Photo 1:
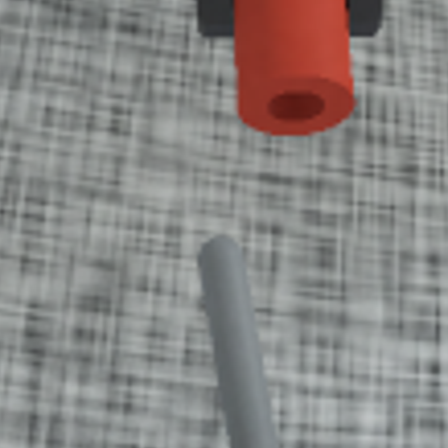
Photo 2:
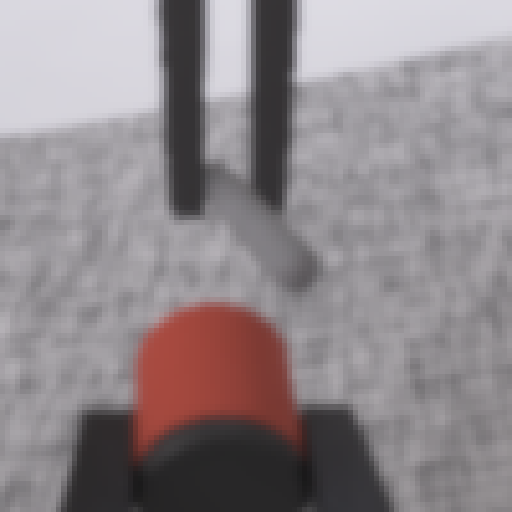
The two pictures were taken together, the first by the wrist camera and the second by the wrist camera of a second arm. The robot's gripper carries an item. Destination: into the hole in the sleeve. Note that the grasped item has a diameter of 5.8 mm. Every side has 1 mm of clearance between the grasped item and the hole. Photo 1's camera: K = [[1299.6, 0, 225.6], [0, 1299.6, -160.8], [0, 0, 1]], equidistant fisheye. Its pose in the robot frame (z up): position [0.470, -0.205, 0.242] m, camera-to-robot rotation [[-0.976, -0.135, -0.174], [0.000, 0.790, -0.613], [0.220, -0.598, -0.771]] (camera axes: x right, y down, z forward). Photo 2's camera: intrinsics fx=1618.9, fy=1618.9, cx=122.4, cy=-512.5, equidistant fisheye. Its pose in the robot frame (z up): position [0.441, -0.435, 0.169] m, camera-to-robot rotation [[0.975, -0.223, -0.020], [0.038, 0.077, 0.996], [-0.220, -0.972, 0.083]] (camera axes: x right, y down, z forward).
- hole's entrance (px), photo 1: [295, 106]
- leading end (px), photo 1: [217, 237]
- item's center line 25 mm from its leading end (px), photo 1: [251, 434]
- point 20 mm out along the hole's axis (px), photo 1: [303, 243]
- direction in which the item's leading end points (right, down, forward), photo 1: [-0.16, -0.86, 0.49]
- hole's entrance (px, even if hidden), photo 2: [213, 365]
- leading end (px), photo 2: [302, 275]
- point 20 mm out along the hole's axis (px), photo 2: [207, 275]
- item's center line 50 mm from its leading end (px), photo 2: [220, 187]
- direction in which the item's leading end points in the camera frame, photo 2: [0.13, -0.22, -0.97]
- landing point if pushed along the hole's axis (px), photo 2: [317, 360]
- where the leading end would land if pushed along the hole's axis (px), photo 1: [214, 107]

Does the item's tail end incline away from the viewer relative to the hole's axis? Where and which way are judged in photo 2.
yes

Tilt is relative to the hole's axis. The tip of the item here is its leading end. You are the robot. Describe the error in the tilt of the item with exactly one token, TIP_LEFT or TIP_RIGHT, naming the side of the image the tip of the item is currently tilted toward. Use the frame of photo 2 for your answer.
TIP_RIGHT

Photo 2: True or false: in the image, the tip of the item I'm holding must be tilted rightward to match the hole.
False

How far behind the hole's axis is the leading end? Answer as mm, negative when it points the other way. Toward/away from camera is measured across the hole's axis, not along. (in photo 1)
-0.7
